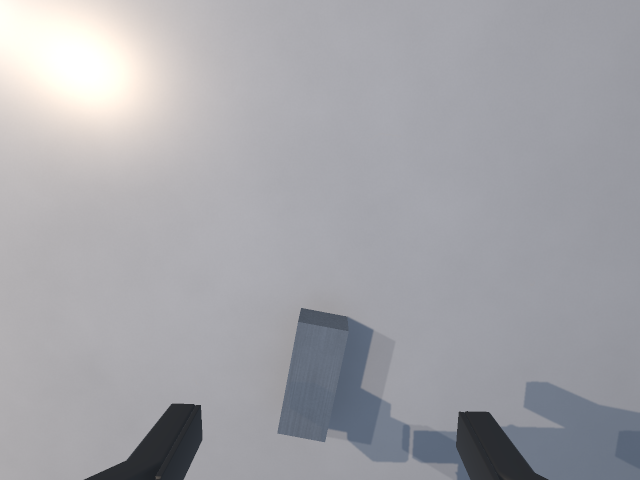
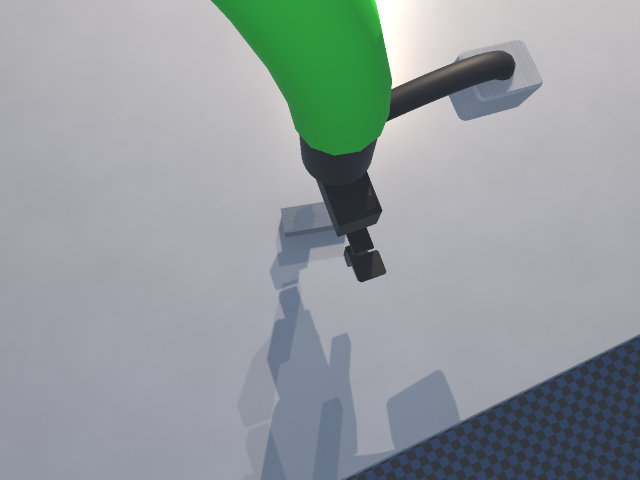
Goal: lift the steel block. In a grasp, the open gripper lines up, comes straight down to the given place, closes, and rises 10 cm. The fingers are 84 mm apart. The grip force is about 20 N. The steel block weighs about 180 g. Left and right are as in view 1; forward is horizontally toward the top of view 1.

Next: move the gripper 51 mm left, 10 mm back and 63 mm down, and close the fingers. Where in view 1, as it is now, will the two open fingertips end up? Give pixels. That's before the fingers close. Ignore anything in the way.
[142, 356] and [311, 360]

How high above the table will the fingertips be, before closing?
3 mm

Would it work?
No.
